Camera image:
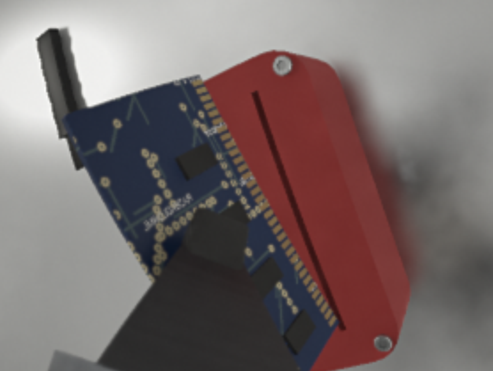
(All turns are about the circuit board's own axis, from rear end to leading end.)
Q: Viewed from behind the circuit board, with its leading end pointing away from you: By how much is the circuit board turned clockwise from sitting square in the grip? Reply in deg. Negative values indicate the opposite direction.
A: 27
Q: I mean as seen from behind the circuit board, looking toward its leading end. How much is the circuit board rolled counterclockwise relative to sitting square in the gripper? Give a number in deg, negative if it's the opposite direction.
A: -27
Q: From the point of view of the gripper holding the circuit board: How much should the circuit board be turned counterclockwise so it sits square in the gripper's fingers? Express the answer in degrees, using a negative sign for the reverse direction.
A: 27
